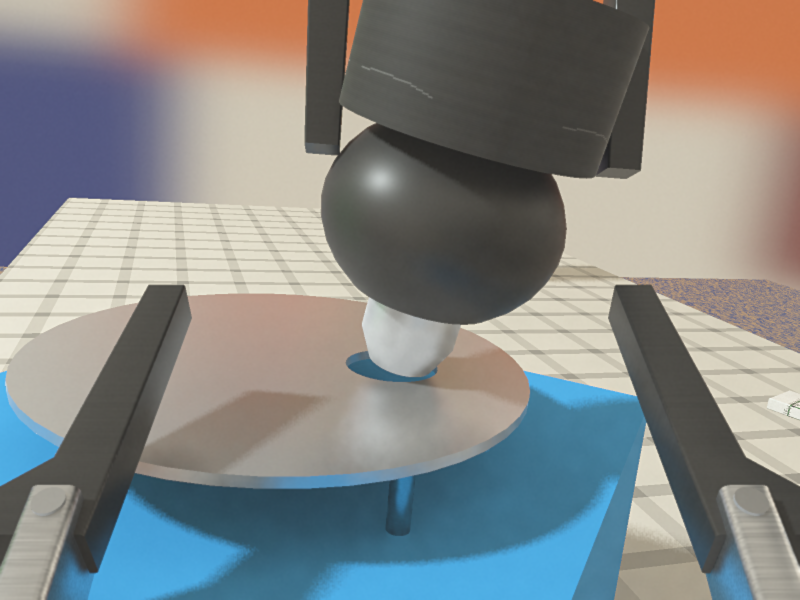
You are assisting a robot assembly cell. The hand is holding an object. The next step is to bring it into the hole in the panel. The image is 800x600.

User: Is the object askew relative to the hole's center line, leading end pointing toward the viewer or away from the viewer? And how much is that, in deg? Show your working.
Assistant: If it were straight, the object would be seen about 71° from end-on
It's seen about 66° from end-on
Its back end leans 71 - 66 = 5° toward the viewer, so its leading end points away from the viewer
Answer: 5° away
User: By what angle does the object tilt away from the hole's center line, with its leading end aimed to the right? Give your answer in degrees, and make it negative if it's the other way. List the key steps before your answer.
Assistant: Leading end at (400, 361)
50 mm back along its center line: (459, 163)
If it were straight, that would be at (418, 154)
The difference has a component of 40.7 px to the right
At about 4.44 px/mm, that's 40.7 / 4.44 = 9.2 mm
Its back end leans asin(9.2 / 50) = 11° that way, so its leading end points to the left
Answer: -11
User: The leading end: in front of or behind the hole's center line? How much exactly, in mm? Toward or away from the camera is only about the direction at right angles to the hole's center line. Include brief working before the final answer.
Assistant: Leading end at (400, 361), hole at (391, 365)
Gap along the axis ≈ 2.7 mm
Pushed straight in, it lands at (399, 371)
Its miss has a component of 5.7 px toward the viewer
Scale that way ≈ 1.38 px/mm
Offset = 5.7 / 1.38 = 4.1 mm
Answer: 4.1 mm in front
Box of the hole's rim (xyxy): [346, 349, 437, 382]
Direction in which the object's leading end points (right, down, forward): [-0.26, 0.91, 0.33]
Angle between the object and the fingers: 26°
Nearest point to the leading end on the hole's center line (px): (392, 355)
